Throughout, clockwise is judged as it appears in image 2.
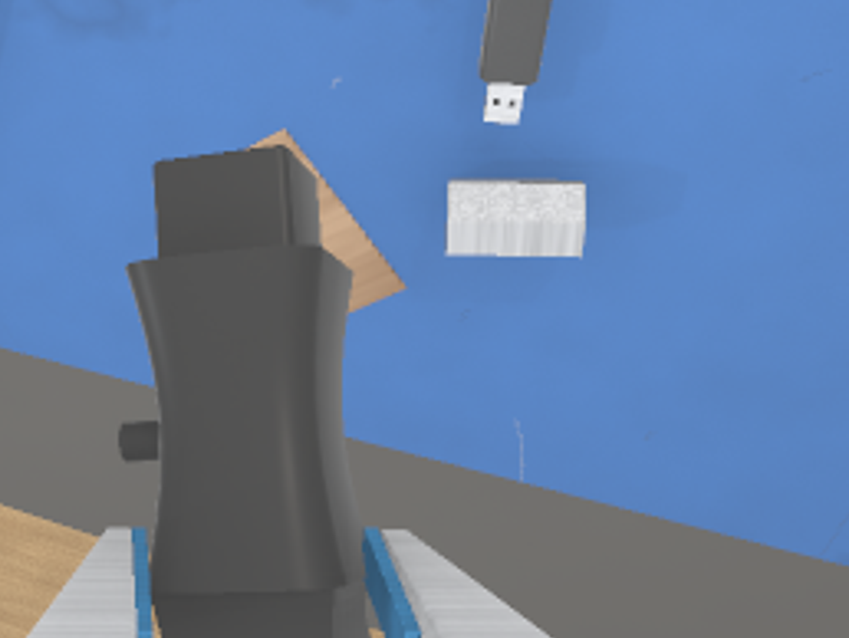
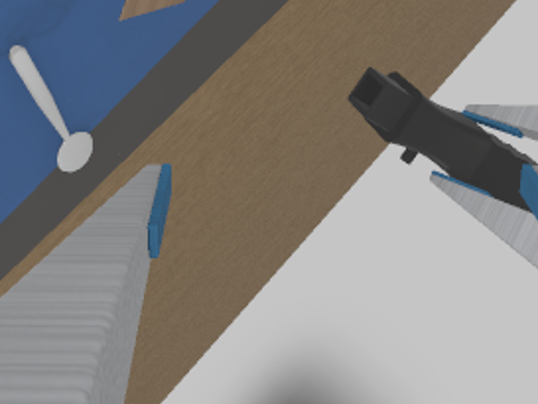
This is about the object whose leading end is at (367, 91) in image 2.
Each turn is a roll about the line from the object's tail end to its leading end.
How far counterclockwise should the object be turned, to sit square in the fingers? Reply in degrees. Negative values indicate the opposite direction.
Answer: 18

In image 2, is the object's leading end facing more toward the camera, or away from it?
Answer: Toward

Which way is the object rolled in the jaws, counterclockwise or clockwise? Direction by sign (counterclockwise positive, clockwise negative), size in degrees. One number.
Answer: -18
